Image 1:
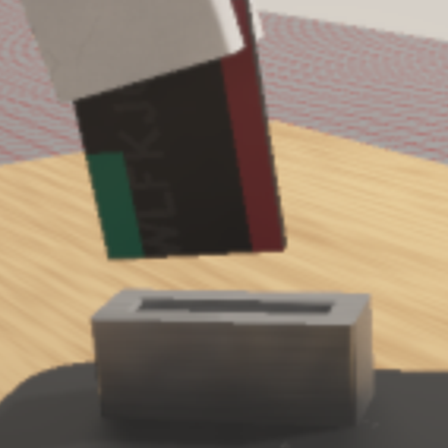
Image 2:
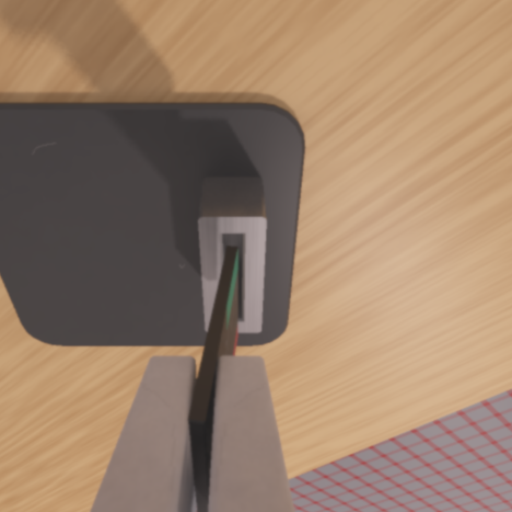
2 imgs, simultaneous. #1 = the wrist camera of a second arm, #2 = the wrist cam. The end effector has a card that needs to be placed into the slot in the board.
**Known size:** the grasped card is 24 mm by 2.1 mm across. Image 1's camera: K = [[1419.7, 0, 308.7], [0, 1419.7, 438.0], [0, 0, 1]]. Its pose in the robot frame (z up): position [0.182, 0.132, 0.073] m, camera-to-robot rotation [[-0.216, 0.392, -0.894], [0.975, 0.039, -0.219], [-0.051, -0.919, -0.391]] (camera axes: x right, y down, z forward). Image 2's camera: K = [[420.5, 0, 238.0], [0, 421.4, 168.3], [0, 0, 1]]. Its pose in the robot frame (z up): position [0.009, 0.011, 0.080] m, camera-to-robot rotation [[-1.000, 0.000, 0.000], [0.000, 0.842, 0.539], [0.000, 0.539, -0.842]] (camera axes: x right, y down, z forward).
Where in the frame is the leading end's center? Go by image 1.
(196, 253)
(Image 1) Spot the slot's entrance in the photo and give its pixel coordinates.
(231, 306)
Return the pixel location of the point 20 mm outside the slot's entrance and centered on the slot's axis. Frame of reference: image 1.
(219, 154)
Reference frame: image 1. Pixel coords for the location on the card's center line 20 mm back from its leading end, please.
(168, 103)
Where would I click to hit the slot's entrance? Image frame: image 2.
(232, 281)
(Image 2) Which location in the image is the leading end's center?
(232, 293)
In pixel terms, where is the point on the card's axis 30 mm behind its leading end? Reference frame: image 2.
(203, 459)
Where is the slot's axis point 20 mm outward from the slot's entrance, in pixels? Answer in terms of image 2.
(231, 368)
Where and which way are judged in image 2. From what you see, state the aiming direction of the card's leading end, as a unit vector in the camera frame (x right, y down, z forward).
[0.12, -0.48, 0.87]
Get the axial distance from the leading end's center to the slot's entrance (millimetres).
7.0 mm
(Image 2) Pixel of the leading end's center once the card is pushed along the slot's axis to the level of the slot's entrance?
(233, 267)
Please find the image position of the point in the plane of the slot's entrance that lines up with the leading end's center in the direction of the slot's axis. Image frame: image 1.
(201, 305)
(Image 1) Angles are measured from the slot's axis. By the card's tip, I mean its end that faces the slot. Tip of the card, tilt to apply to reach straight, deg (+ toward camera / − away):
6°
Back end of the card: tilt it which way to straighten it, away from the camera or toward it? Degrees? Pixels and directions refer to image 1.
Away from the camera, 6°
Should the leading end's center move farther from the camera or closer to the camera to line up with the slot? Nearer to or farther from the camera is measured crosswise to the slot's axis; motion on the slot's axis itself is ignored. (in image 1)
closer
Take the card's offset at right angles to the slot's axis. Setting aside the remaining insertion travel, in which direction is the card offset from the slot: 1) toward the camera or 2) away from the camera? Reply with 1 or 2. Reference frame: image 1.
2
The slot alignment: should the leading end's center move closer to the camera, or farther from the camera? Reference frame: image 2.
farther
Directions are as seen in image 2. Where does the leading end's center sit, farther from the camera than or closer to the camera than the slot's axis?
closer
